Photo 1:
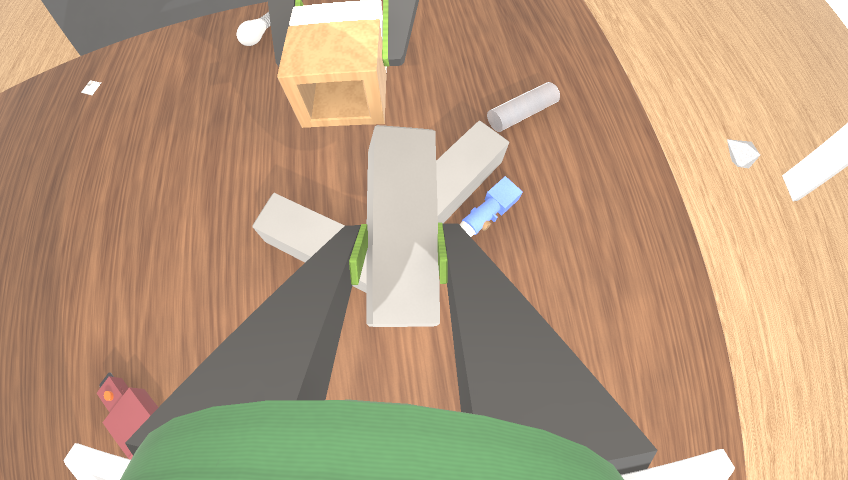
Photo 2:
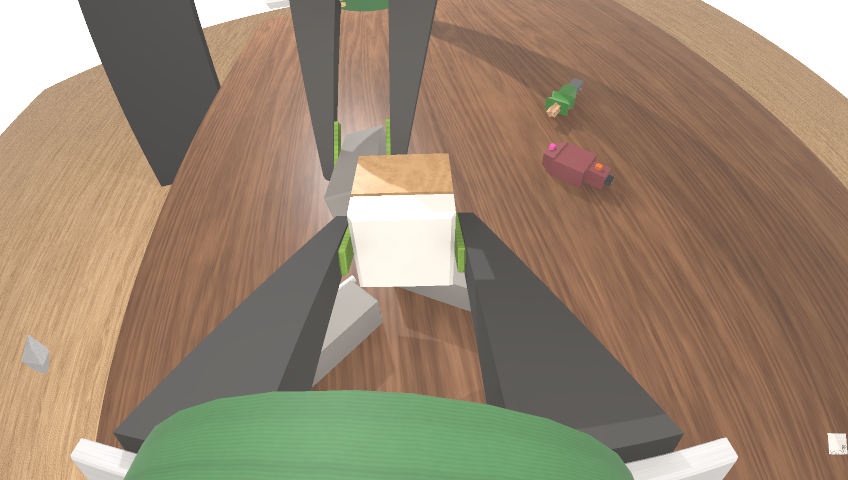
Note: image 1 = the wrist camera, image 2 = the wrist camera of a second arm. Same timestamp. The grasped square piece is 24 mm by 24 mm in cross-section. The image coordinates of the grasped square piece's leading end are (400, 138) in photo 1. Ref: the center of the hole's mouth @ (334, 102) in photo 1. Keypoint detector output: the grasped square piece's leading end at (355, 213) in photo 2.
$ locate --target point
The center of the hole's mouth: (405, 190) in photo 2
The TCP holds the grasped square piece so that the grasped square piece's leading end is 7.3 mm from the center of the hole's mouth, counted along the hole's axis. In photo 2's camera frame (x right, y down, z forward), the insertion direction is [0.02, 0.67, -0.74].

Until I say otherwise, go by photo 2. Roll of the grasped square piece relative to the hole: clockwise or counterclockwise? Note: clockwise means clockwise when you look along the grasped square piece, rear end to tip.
clockwise
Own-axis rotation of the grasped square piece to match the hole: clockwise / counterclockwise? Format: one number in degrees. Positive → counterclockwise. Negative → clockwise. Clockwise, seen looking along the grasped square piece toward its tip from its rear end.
13
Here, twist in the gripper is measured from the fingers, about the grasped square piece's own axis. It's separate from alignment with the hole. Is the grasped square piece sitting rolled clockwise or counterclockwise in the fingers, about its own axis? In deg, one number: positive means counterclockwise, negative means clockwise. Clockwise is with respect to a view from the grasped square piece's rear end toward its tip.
-13
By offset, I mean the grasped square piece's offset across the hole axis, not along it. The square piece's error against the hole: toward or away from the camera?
Away
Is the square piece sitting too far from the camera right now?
Yes
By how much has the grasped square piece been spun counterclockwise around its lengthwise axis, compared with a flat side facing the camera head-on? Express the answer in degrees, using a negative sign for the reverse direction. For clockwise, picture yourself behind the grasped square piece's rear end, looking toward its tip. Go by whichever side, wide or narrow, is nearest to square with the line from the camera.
-29
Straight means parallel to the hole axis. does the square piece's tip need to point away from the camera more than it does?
yes
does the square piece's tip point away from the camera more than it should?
no
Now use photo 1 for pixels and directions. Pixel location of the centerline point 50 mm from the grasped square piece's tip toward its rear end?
(400, 257)
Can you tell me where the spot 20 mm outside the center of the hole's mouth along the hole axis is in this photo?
(330, 146)
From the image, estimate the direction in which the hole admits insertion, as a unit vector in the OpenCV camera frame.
[-0.02, -0.96, 0.28]
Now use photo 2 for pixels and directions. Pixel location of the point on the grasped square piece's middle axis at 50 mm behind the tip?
(365, 165)
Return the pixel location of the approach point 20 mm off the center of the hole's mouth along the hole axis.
(406, 165)
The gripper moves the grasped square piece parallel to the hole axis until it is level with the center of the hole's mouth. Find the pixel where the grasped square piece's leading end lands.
(353, 223)
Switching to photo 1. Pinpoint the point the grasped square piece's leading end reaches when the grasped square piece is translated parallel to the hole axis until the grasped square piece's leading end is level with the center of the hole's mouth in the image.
(400, 123)
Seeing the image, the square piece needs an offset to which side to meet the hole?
The left
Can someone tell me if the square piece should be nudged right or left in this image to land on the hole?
It should be nudged left.
